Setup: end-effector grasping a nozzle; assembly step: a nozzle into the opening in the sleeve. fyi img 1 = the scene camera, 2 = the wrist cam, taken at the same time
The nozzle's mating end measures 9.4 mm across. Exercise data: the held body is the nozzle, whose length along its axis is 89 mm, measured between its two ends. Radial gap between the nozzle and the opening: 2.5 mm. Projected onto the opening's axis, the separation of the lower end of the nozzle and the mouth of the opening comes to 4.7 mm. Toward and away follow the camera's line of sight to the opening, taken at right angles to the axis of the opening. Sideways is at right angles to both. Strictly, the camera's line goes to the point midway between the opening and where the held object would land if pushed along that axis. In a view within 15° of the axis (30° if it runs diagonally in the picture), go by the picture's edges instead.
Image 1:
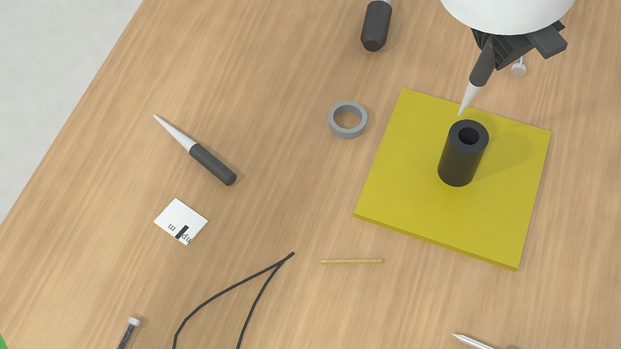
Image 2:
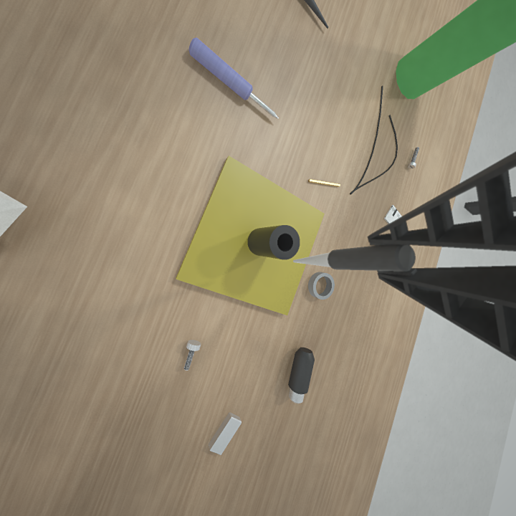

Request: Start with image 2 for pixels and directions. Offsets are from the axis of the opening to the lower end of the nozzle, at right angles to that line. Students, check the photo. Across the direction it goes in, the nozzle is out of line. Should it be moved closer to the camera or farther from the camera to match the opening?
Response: Closer

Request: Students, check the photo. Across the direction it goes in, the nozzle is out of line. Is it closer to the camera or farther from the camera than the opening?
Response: Farther

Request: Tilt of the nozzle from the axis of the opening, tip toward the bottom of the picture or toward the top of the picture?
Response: down

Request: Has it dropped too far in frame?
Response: Yes

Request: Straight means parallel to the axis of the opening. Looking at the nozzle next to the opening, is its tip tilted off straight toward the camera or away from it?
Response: Its tip is tilted off away from the camera.

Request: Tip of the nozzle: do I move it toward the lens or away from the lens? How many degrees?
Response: Toward the lens, 3°
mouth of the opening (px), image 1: x=468, y=136
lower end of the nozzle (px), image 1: x=459, y=114
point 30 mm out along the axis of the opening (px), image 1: x=478, y=111
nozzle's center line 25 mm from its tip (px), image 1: x=468, y=96
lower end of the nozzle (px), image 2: x=294, y=261
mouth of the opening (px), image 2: x=285, y=242
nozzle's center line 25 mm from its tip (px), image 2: x=312, y=260
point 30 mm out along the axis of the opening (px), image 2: x=308, y=242
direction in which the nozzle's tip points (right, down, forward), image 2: [-0.35, 0.06, 0.94]
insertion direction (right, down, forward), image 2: [-0.39, -0.05, 0.92]
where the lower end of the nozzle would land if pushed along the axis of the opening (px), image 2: x=291, y=260
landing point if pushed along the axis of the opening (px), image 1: x=457, y=118

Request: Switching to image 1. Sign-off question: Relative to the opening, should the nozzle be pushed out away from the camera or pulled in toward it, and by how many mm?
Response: In toward the camera, 11.1 mm

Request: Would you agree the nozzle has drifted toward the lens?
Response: No
